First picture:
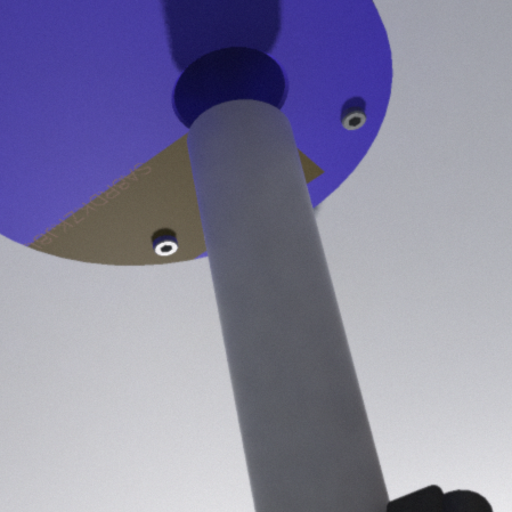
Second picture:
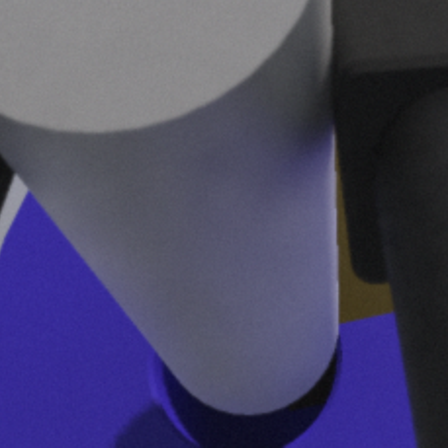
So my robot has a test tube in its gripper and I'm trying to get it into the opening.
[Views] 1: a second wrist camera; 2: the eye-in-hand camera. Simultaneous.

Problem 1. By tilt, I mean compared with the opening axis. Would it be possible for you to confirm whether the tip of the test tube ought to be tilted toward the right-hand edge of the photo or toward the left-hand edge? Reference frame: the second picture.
It ought to be tilted toward the right-hand edge.
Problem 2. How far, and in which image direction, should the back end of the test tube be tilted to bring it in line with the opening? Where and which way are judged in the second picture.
4.8° to the left
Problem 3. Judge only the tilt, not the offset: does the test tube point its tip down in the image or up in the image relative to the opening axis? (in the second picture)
Up
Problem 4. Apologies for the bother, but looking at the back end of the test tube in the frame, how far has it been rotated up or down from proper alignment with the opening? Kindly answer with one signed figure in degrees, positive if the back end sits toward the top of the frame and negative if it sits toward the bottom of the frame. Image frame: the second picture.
-2.2°
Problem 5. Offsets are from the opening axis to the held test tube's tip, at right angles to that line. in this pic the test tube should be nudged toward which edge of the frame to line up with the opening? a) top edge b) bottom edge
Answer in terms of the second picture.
b
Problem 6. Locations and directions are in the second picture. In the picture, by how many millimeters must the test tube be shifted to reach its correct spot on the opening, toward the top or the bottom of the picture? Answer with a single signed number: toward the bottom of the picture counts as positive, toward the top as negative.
+2.6 mm
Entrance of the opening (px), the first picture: (231, 94)
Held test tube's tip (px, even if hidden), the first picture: (239, 135)
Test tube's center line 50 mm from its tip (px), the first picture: (288, 354)
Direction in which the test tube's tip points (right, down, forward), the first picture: [-0.27, -0.84, 0.48]
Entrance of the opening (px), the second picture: (244, 357)
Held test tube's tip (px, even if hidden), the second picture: (249, 321)
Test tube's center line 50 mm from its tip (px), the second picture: (216, 226)
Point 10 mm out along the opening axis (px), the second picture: (231, 341)
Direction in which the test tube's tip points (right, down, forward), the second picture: [0.03, 0.43, 0.90]
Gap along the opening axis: 7.9 mm
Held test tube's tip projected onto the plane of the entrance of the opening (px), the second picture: (259, 335)
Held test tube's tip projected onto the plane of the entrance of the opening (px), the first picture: (229, 106)
